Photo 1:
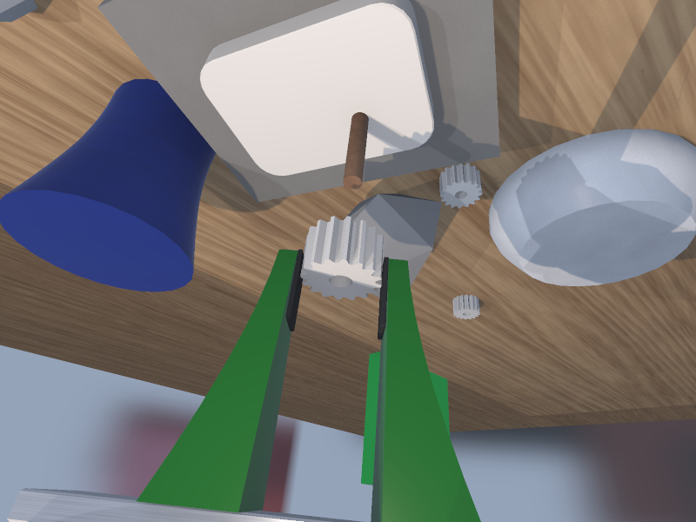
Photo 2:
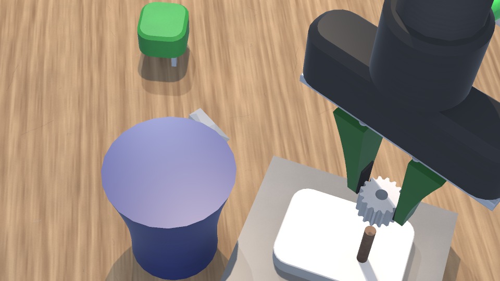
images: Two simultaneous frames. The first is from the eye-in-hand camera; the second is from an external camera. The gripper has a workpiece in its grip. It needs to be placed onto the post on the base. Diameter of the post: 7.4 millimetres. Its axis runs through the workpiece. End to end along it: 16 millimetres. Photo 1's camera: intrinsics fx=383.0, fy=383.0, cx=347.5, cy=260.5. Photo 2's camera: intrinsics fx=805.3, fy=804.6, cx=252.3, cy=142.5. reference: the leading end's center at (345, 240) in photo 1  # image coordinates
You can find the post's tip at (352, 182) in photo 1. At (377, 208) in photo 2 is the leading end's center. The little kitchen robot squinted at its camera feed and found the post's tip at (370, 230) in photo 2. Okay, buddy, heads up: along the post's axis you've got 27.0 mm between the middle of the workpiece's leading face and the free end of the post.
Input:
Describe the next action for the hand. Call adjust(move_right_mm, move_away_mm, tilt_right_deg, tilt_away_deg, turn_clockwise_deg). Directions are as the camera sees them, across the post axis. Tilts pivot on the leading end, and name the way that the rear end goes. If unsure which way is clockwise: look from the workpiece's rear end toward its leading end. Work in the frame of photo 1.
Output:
adjust(0.1, 0.0, 0, 0, 0)
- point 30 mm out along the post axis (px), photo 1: (344, 247)
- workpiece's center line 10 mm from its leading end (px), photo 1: (342, 265)
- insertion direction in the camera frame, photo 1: [0.09, -0.84, 0.53]
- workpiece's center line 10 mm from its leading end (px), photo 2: (379, 200)
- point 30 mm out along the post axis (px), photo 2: (378, 206)
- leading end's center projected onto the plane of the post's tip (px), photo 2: (370, 230)
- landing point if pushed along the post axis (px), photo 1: (352, 182)
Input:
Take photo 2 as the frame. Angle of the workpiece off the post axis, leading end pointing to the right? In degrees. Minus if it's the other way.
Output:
0
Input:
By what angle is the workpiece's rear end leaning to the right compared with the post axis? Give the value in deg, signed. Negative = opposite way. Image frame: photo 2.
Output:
0
